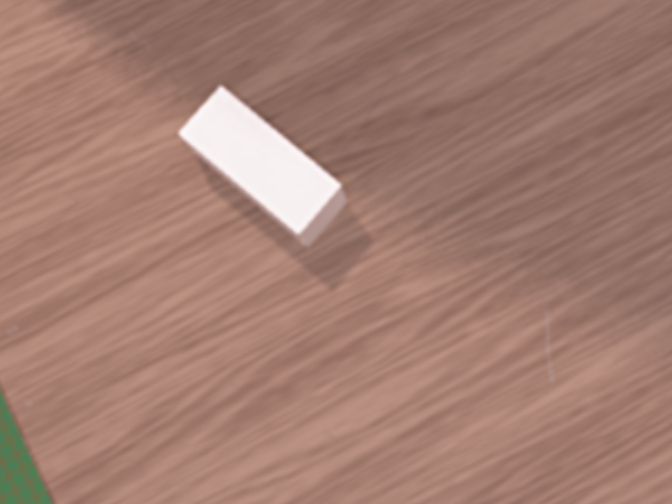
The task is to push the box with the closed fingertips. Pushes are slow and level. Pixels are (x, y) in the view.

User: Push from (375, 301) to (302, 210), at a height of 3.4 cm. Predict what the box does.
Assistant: It slides along with almost no turn.
